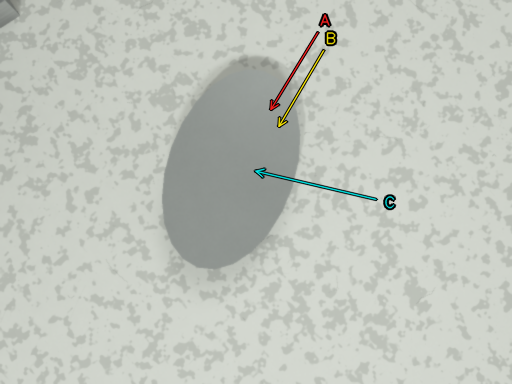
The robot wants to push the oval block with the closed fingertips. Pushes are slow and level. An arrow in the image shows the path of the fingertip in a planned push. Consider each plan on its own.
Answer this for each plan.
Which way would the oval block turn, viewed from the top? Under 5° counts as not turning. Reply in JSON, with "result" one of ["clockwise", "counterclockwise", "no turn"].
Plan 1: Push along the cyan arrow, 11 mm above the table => {"result": "no turn"}
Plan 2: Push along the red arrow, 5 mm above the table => {"result": "no turn"}
